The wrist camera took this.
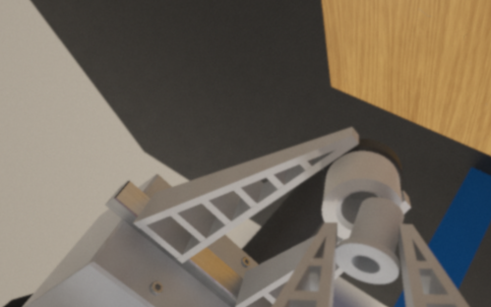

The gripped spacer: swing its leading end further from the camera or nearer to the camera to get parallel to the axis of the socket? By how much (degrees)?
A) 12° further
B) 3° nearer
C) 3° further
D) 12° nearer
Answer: A

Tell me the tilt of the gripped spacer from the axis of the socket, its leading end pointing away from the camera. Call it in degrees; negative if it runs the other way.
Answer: -12

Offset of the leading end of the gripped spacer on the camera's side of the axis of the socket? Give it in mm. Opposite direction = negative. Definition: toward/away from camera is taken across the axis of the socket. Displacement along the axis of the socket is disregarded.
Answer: 2.3

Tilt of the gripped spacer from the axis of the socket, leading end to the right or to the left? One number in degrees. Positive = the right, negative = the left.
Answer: 16

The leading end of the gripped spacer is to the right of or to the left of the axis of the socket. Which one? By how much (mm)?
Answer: Right, 6.2 mm

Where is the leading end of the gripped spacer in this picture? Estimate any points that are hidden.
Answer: [381, 212]

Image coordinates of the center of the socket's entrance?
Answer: [362, 212]

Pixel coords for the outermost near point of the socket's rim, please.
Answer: [361, 194]

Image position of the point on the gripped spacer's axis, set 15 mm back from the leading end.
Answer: [369, 251]

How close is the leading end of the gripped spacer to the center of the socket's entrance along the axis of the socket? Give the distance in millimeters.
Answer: 3.1 mm

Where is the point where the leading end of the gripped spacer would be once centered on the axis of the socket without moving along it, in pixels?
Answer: [362, 218]
